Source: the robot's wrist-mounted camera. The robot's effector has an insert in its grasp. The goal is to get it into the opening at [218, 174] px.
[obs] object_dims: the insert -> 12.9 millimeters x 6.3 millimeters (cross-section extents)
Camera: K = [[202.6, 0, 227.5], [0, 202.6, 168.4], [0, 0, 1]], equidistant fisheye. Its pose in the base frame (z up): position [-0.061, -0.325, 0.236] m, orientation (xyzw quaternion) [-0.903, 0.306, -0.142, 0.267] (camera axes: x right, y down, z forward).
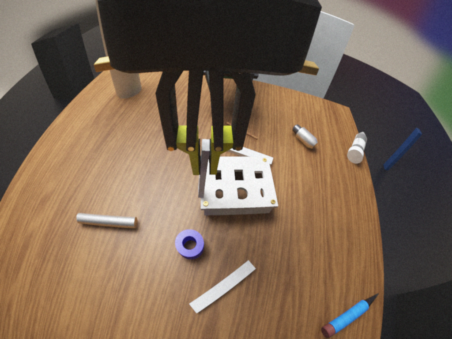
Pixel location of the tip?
(200,192)
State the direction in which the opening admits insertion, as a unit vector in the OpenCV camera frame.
[-0.09, 0.57, 0.82]
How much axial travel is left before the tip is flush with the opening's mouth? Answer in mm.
0.5 mm
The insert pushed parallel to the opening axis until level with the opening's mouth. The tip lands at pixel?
(200,193)
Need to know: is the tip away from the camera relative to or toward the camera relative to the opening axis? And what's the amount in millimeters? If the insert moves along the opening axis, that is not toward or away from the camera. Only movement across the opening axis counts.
Toward, 26.3 mm
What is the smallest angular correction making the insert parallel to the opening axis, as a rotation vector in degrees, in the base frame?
[-1, -4, 0]
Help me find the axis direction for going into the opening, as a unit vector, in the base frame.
[0.00, 0.00, -1.00]
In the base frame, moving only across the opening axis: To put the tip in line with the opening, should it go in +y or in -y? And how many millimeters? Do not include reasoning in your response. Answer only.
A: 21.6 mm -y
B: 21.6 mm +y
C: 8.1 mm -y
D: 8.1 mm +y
D
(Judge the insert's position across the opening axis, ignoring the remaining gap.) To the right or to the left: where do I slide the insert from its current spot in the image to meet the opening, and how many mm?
To the right, 20.4 mm
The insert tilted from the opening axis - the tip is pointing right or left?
Left
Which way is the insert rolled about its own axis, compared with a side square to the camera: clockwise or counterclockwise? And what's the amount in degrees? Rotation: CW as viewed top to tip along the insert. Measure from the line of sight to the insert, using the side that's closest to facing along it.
Counterclockwise, 5°
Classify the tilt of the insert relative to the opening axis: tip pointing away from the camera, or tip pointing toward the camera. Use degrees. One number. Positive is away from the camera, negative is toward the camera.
-1
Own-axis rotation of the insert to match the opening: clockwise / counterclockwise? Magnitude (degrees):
0°
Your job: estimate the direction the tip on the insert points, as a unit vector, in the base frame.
[-0.07, 0.02, -1.00]
